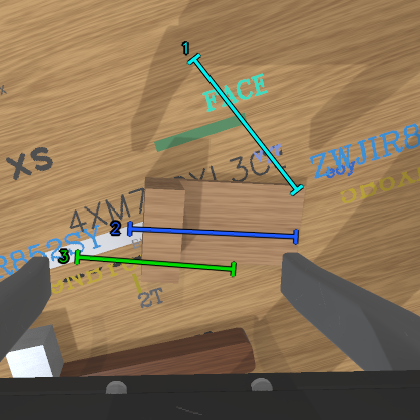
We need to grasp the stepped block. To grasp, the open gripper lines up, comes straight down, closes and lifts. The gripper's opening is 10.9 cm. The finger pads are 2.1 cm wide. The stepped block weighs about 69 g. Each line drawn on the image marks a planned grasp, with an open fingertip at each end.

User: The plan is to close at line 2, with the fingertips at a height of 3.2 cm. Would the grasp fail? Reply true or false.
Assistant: false
